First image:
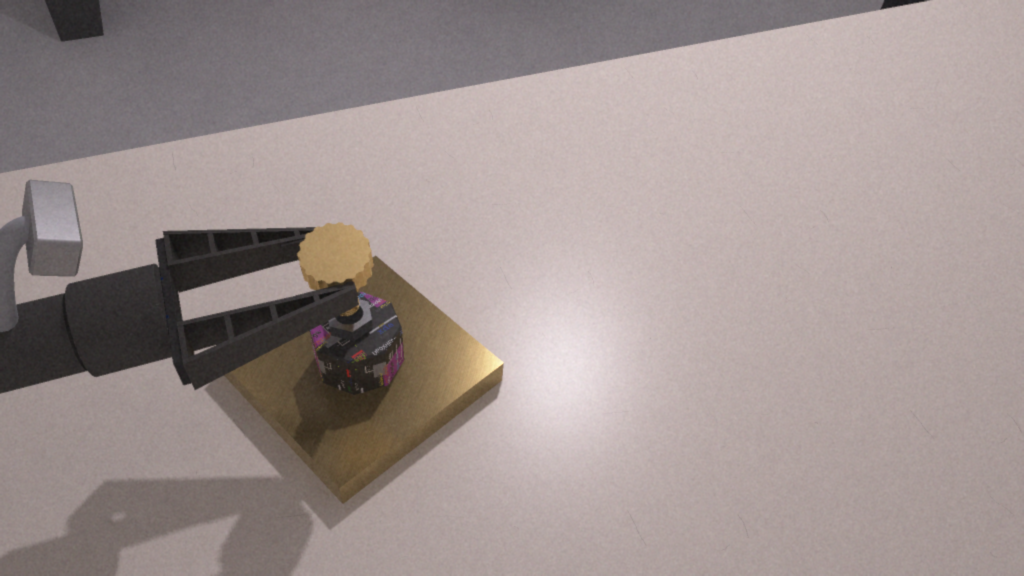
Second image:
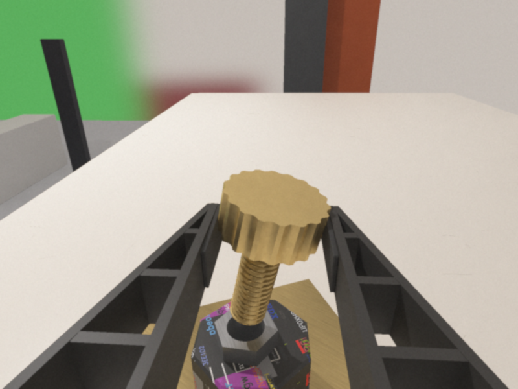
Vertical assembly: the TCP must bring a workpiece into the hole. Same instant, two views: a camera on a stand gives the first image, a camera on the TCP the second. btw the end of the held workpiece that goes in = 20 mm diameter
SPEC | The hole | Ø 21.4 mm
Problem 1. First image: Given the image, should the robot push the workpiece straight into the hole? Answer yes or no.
No. Swing the workpiece's rear end 12° further from the camera, pivoting on its tip. Move the workpiece 1.2 mm to the right and 1.5 mm further from the camera. Then push it straight in.
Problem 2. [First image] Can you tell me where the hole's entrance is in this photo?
(349, 313)
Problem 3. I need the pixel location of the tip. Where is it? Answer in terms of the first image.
(346, 304)
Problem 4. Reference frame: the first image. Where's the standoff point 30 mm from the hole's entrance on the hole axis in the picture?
(345, 286)
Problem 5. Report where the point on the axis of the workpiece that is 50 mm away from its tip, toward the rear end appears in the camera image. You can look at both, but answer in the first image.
(338, 270)
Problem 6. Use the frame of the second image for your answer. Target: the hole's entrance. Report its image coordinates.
(245, 326)
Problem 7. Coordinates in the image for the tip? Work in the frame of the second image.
(247, 311)
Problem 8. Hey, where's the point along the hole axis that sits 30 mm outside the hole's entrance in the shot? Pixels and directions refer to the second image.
(244, 283)
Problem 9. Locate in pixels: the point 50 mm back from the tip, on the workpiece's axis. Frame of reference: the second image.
(266, 237)
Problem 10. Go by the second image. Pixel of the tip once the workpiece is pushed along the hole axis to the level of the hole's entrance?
(248, 328)
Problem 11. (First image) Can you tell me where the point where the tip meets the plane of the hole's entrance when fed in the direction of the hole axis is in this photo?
(347, 315)
